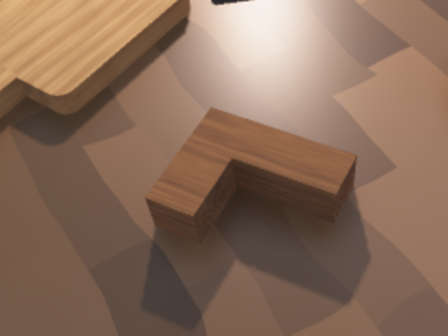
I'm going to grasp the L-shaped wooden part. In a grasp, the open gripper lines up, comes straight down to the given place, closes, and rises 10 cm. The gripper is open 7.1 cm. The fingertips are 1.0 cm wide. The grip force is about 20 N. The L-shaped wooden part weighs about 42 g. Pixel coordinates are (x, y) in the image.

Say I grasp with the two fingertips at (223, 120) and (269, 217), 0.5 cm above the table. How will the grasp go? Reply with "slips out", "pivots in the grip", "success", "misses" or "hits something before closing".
success
